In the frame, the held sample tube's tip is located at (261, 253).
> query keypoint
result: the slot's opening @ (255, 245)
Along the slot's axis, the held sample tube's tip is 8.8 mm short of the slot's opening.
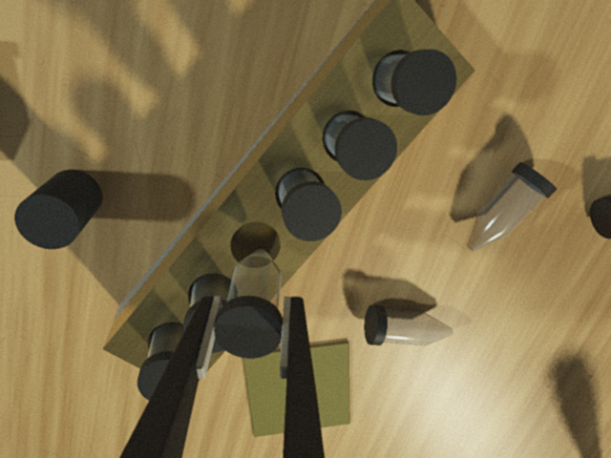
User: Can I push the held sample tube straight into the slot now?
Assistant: Not yet. Tilt the held sample tube's back end 10.7° right and 6.2° toward the camera, pivoting on its tip. Move the held sample tube 1.5 mm left. Then slide it straight in.
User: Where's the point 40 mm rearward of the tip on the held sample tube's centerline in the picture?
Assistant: (249, 323)
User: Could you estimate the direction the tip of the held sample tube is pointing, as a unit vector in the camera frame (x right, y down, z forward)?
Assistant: [0.00, -0.48, 0.88]
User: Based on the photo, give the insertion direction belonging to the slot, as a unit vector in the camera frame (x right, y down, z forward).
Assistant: [-0.17, -0.36, 0.92]
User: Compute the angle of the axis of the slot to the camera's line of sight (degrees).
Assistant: 23.5°
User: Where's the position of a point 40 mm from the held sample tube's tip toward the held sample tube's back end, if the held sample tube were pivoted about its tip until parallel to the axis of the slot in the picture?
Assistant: (272, 308)
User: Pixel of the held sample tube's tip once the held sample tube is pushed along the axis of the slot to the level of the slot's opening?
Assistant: (259, 244)
